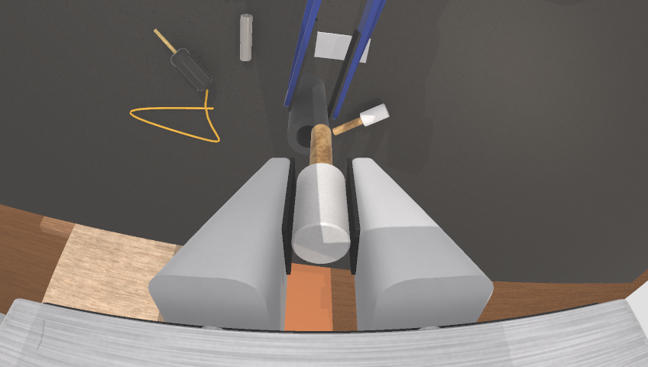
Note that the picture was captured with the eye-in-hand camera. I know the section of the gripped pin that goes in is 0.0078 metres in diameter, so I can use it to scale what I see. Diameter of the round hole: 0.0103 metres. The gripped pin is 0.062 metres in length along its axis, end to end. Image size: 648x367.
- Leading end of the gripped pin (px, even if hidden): [321, 132]
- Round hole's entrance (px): [308, 136]
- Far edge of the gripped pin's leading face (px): [321, 138]
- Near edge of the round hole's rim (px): [308, 125]
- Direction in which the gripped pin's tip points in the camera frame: [-0.01, -0.59, 0.81]
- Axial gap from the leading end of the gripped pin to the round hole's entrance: 2.0 mm
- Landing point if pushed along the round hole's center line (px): [321, 129]
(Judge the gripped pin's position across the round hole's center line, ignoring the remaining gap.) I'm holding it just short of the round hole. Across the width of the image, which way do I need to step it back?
To the left.
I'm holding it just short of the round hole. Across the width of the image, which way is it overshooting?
To the right.
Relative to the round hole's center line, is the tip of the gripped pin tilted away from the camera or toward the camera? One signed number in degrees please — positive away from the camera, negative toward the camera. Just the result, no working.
0
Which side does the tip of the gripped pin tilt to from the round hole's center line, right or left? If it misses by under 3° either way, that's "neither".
neither
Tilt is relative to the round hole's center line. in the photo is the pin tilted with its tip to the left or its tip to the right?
right
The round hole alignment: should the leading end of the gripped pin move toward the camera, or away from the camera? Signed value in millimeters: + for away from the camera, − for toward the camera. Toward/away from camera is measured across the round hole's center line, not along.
3.1
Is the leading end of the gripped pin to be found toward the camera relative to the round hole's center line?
Yes
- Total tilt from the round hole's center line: 2°
